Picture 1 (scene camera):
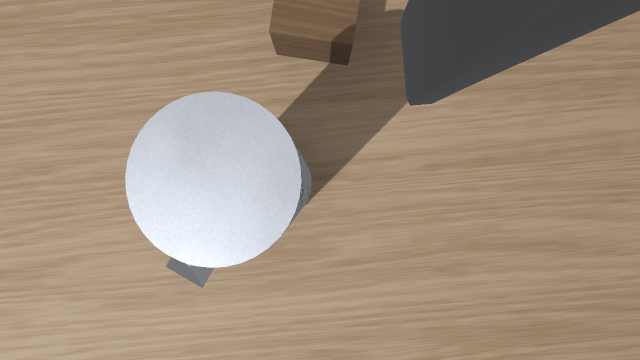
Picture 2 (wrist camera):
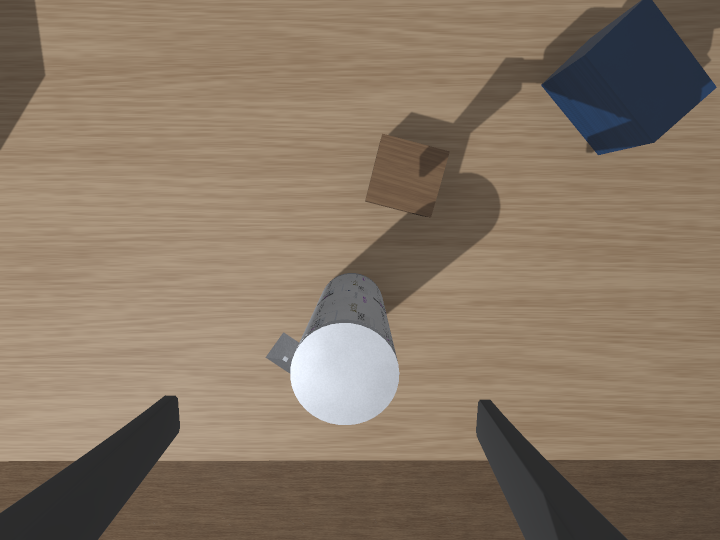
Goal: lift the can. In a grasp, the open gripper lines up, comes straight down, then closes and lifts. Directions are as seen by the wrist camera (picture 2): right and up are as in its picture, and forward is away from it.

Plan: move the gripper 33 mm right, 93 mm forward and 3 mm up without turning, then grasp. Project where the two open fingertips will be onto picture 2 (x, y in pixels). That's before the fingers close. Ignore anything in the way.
(314, 345) and (481, 347)

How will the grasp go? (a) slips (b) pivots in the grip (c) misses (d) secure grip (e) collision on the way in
e

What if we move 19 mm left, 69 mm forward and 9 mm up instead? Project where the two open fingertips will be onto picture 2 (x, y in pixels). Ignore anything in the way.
(209, 342) and (396, 345)

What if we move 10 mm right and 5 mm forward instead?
(215, 407) and (502, 411)

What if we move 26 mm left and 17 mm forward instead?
(131, 395) and (393, 398)

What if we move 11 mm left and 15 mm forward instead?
(169, 396) and (433, 400)

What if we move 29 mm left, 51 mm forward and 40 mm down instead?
(172, 455) and (381, 458)

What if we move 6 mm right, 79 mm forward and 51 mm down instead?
(262, 449) and (441, 451)

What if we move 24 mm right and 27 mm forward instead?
(271, 385) and (514, 389)
